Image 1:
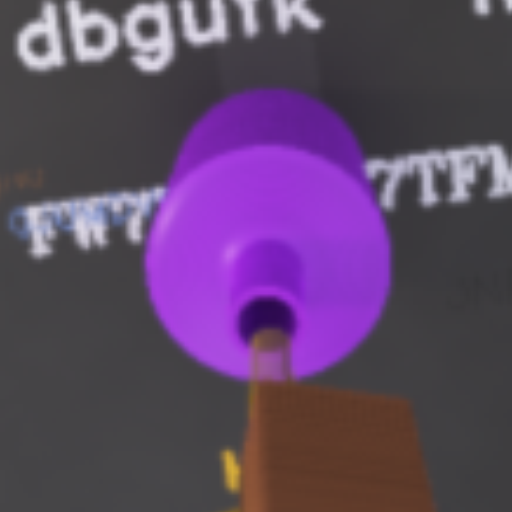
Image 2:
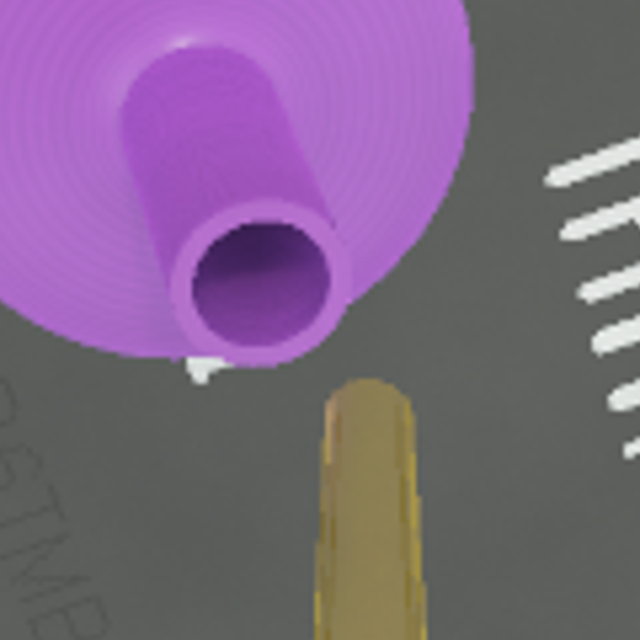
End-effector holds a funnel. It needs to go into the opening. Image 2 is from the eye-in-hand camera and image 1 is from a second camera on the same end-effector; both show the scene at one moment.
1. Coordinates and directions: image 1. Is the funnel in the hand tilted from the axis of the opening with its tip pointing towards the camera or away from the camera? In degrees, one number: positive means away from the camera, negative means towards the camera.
-11
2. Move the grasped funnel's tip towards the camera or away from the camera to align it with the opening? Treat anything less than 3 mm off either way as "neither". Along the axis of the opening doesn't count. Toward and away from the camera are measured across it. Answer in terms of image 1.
Away
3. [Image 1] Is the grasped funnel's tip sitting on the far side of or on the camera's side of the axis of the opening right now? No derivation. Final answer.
Camera's side
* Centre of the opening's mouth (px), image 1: (266, 324)
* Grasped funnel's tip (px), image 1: (271, 344)
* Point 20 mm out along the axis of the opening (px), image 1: (265, 364)
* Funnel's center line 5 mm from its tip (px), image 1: (271, 361)
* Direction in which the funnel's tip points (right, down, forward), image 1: [0.01, -0.56, 0.83]
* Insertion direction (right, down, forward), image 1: [0.03, -0.39, 0.92]
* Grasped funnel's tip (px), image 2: (368, 416)
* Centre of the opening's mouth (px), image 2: (261, 284)
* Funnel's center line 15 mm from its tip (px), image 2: (369, 534)
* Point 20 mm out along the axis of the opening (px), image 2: (307, 407)
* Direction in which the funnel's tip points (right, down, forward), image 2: [0.01, -0.56, 0.83]
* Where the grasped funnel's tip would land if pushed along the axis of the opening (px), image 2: (314, 283)
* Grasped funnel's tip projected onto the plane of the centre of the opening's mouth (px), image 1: (271, 302)
